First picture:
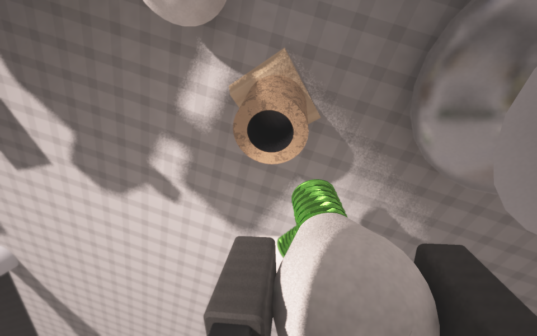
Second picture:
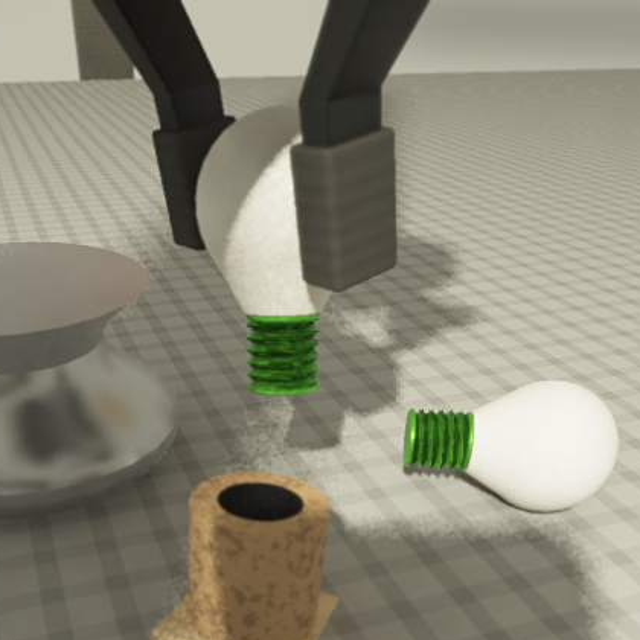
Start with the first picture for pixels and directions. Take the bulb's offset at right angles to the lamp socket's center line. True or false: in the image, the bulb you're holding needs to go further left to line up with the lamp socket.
True
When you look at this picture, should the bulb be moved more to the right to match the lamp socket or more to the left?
left
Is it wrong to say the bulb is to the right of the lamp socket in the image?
No
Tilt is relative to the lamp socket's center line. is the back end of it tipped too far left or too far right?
right
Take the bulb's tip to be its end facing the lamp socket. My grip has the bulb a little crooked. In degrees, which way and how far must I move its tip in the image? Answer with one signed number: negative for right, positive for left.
-9°
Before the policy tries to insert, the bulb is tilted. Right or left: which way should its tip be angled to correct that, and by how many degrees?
Right, 9 degrees
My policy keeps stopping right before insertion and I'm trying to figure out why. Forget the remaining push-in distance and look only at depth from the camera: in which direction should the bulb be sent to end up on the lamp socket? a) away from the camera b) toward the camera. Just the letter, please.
b
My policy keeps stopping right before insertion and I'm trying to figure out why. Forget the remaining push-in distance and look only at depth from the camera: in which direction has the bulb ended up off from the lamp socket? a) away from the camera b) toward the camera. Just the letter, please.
a
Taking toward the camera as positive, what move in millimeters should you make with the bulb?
14.0 mm
